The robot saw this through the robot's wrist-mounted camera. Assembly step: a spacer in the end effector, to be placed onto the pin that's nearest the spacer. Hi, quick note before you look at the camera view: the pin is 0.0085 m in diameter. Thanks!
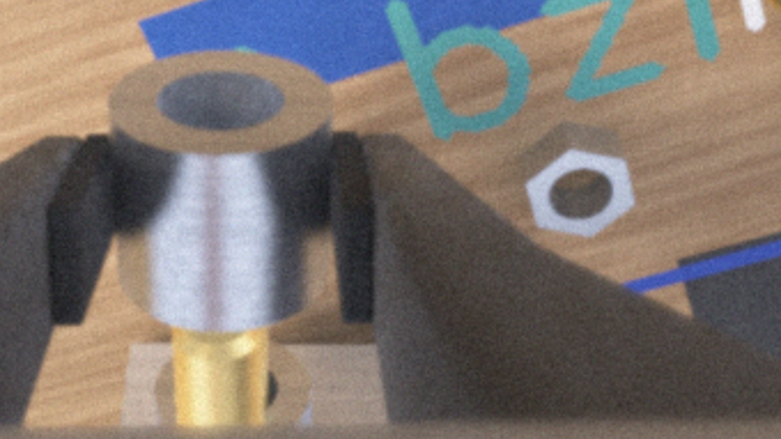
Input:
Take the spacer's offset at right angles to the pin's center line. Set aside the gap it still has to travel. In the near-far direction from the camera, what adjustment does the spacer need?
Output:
Move it farther from the camera.

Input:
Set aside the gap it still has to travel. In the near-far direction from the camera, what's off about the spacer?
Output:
It's too near the camera.

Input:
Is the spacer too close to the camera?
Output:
Yes.

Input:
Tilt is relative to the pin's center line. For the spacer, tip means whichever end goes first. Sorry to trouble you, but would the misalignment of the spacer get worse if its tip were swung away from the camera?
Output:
No

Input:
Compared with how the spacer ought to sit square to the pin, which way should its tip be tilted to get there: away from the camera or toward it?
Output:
Away from the camera

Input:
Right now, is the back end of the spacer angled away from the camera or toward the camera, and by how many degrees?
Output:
Away from the camera, 6 degrees

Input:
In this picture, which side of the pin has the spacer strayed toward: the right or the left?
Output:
It has strayed toward the right.
